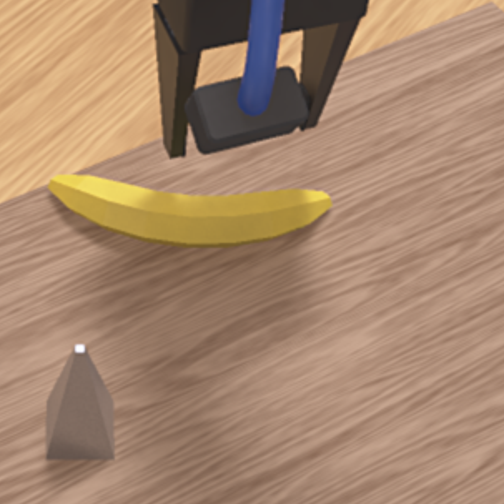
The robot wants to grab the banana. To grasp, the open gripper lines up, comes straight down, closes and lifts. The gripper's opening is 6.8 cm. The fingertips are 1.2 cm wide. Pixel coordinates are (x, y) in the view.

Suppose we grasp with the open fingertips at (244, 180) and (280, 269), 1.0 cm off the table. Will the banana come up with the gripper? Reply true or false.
true
